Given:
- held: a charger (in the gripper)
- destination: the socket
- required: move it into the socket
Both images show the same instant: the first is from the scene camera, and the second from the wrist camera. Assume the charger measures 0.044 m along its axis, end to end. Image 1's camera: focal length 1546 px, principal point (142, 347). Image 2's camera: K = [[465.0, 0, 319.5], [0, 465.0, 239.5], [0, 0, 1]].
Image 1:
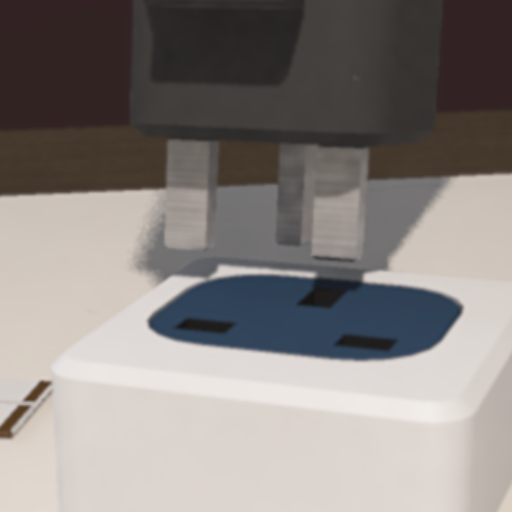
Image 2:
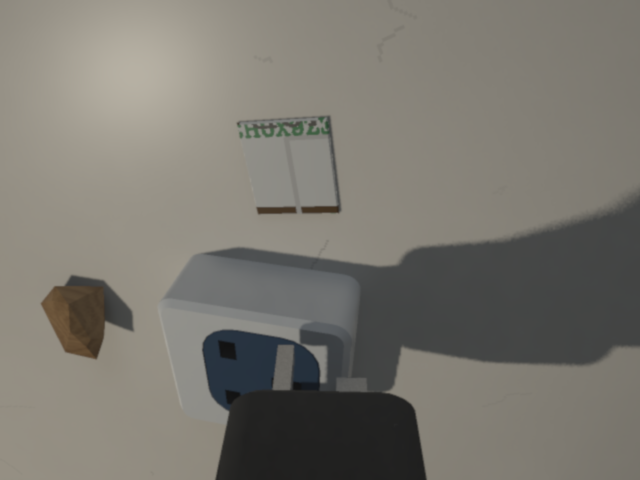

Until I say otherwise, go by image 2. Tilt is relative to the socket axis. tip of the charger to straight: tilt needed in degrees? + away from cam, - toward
-2°

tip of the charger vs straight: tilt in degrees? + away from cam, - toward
+2°

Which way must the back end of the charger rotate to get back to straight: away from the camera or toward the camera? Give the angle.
Away from the camera, 2°

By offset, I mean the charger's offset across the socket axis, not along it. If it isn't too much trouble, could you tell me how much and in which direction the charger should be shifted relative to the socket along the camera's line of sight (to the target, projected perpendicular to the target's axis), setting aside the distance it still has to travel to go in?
13.1 mm away from the camera

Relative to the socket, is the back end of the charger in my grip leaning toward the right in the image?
Yes

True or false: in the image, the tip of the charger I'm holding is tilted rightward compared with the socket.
False

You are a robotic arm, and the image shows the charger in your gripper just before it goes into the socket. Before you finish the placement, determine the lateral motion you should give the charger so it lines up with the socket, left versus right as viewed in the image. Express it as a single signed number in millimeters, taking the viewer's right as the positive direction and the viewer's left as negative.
-16.6 mm

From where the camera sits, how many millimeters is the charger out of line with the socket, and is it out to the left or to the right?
16.6 mm, to the right

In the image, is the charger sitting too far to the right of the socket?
Yes
